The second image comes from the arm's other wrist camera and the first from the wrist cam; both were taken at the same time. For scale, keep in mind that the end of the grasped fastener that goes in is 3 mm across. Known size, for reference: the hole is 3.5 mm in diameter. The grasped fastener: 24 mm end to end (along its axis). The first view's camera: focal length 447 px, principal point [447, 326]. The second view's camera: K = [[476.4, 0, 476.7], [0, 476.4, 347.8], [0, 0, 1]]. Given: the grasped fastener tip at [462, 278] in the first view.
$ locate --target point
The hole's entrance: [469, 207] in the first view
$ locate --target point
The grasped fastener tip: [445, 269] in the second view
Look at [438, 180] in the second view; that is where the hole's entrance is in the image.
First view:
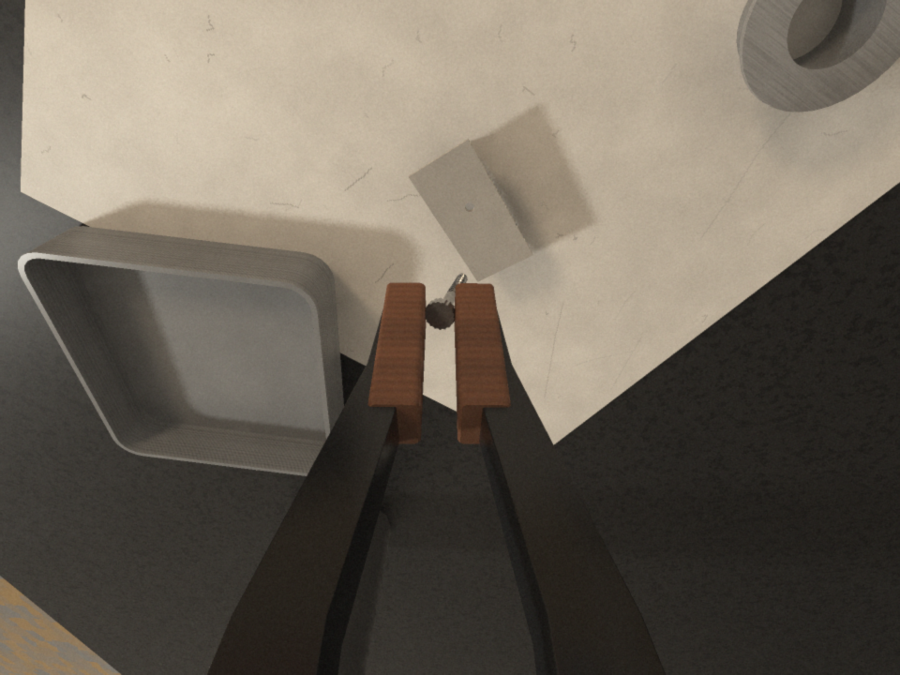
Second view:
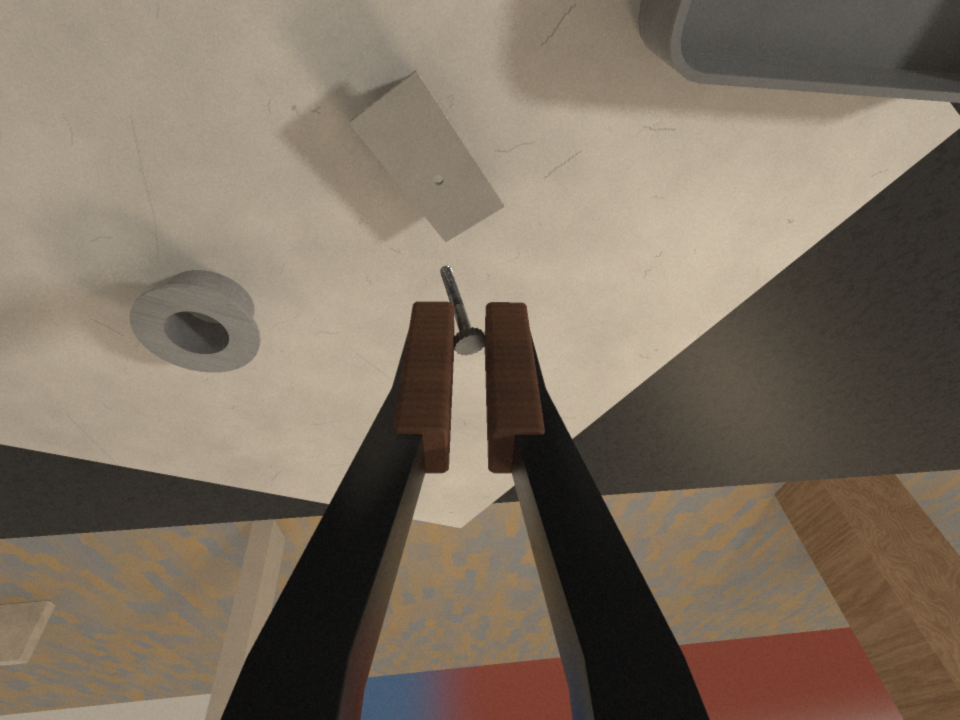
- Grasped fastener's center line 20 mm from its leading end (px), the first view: [443, 308]
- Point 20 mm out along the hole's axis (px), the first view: [467, 230]
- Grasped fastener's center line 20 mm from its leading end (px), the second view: [466, 331]
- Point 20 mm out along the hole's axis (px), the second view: [440, 212]
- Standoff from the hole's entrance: 49 mm
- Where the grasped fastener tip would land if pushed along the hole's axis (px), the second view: [438, 178]
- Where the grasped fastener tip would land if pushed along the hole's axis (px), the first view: [469, 208]
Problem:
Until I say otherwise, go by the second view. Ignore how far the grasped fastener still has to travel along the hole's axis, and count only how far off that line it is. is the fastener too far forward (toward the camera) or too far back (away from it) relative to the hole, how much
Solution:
too far forward, 1 mm
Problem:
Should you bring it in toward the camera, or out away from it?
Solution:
Out away from it
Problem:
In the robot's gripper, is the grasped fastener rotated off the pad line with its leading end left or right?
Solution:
Left
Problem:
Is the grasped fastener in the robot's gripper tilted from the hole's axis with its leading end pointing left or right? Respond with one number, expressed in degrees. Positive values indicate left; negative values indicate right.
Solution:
10
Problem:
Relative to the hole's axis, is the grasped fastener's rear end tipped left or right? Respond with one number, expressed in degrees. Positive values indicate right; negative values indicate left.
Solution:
10
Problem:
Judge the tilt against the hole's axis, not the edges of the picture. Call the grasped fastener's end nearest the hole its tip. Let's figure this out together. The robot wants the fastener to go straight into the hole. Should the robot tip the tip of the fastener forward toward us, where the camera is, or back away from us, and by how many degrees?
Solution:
Back away from us, 9 degrees.
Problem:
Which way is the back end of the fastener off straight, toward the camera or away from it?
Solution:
Away from the camera, by 9°.
